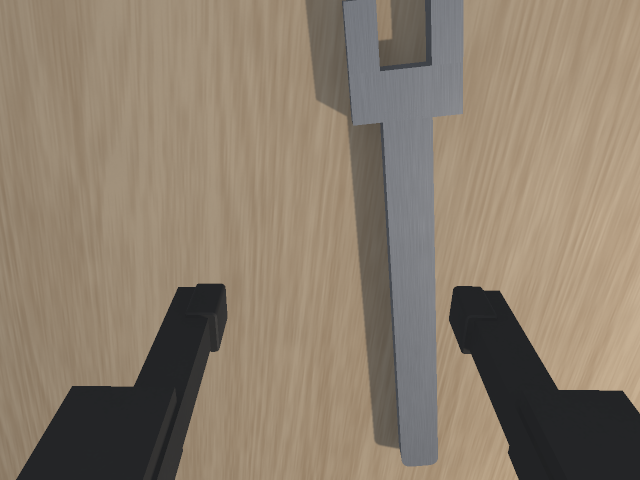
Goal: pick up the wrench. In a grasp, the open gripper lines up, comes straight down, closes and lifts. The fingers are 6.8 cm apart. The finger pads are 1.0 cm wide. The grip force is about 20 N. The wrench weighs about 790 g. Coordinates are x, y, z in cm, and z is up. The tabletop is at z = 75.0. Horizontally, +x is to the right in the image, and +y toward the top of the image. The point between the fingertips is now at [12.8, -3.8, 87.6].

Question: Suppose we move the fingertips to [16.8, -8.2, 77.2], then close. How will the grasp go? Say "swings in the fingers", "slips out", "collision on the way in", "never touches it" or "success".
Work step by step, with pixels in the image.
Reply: Open fingertips: [341, 266] and [474, 267]
Their height above the table: 2.2 cm
Way in: clear.
Between the pads: nothing. They close 0.9 cm short of it.
Answer: never touches it
